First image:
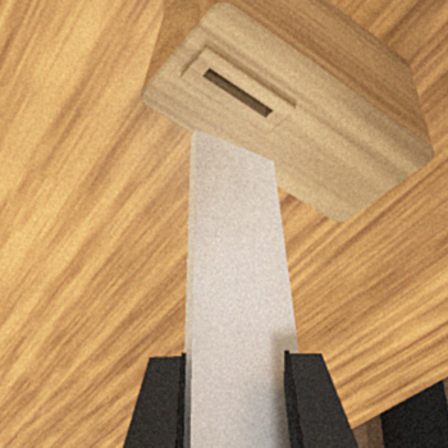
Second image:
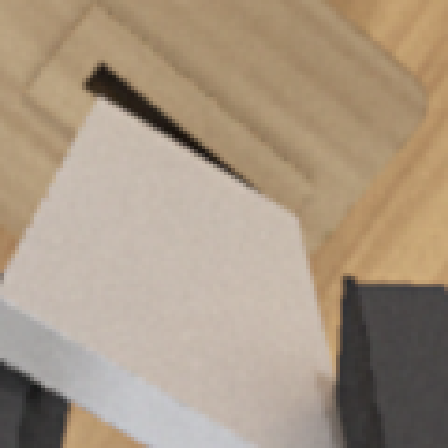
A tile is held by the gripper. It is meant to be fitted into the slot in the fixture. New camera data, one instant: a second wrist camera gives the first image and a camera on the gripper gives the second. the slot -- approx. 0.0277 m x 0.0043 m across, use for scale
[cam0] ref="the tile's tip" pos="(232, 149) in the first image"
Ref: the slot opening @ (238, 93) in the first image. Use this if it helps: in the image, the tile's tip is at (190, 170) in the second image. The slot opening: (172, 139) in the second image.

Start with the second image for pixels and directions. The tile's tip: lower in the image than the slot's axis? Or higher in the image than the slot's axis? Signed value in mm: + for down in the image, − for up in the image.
0.1
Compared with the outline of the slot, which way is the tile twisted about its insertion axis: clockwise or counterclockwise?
It's twisted counterclockwise.
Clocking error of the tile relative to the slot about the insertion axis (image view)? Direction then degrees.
CCW 8 deg
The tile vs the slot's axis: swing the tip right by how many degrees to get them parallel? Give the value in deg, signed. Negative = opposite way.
-5
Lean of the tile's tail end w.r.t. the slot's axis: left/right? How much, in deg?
Left, 5°
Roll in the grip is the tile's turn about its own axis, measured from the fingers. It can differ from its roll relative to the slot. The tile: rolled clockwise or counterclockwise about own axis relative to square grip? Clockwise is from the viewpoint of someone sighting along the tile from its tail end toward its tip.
Clockwise
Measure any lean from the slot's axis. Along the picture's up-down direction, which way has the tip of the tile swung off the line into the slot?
Upward
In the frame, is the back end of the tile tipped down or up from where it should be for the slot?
down
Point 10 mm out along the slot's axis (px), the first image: (236, 111)
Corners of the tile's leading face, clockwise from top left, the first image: (196, 128), (273, 160), (267, 168), (190, 136)
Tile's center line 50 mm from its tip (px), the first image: (239, 278)
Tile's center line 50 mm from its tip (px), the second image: (183, 259)
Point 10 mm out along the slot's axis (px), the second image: (177, 148)
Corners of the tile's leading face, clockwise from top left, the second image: (99, 96), (296, 216), (280, 242), (83, 123)
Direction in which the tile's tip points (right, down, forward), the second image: [0.03, -0.27, 0.96]
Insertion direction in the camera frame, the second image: [-0.07, -0.24, 0.97]
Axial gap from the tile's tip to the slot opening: 29.2 mm
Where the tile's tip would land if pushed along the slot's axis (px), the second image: (173, 140)
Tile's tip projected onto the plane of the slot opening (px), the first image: (237, 93)
